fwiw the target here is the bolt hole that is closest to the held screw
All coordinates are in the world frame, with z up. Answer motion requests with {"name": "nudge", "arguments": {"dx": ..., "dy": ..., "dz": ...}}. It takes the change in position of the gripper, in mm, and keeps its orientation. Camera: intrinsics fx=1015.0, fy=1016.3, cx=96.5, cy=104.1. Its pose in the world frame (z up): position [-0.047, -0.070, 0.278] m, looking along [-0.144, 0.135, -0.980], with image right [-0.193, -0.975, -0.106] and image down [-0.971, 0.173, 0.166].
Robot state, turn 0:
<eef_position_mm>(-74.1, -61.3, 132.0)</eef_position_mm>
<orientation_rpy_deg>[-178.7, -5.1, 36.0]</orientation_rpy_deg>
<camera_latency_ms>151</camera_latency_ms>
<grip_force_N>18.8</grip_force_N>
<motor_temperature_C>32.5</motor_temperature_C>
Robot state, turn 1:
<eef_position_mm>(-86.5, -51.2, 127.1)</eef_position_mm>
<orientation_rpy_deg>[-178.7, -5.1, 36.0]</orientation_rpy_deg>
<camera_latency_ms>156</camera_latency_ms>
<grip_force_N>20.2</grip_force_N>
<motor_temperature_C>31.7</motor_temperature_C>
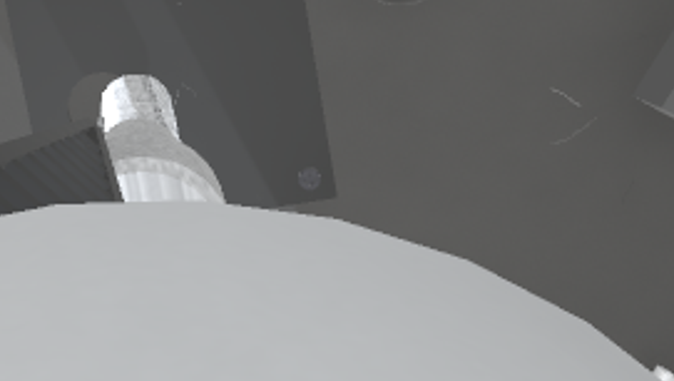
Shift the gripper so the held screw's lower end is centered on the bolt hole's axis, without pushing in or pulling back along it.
{"name": "nudge", "arguments": {"dx": -0.1, "dy": 8.3, "dz": 0.0}}
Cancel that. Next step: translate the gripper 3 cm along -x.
{"name": "nudge", "arguments": {"dx": -30.0, "dy": 0.0, "dz": 0.0}}
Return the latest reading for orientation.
[-178.7, -5.1, 36.0]
